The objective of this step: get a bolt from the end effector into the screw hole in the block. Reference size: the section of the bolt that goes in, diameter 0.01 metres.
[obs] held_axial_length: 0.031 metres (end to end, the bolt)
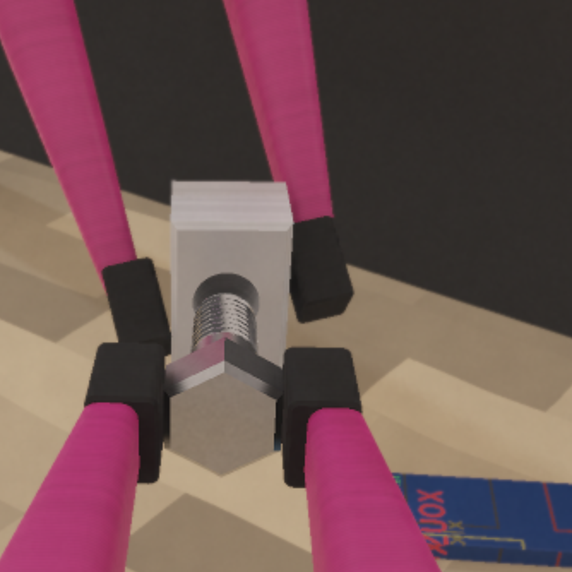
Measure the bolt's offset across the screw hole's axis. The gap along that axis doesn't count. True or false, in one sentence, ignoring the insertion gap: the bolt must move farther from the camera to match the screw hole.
True, it must move farther from the camera.

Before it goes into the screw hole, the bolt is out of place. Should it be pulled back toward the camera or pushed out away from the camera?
Pushed out

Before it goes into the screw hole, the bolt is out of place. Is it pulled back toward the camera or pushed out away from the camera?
Pulled back

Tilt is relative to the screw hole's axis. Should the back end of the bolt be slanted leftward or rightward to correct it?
It should be slanted rightward.

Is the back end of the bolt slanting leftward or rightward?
It slants leftward.

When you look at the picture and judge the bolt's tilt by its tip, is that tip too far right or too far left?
The tip is too far right.

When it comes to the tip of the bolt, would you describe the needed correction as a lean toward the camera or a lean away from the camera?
Toward

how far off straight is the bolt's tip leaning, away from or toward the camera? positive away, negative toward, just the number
+3°

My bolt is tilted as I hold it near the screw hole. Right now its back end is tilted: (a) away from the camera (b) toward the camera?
b
